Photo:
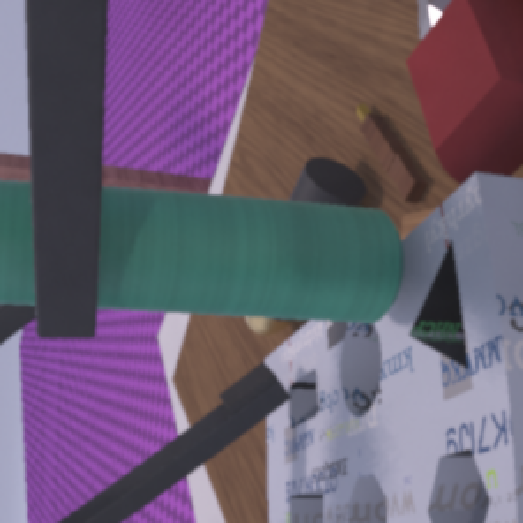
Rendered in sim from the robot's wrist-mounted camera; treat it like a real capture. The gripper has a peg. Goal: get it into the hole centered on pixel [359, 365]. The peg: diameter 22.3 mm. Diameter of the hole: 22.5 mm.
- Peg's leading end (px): [382, 267]
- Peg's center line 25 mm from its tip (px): [263, 258]
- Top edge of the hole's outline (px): [362, 313]
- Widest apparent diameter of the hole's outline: 103 px
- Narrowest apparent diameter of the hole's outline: 41 px
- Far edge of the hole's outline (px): [340, 361]
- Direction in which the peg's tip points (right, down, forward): [1.00, 0.05, 0.07]
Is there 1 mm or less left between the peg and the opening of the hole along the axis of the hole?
No
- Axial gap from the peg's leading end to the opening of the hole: 4 mm
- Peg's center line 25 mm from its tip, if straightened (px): [263, 259]
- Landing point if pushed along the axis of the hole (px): [398, 268]
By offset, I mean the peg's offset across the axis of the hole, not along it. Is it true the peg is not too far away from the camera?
Yes
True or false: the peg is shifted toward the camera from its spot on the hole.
True
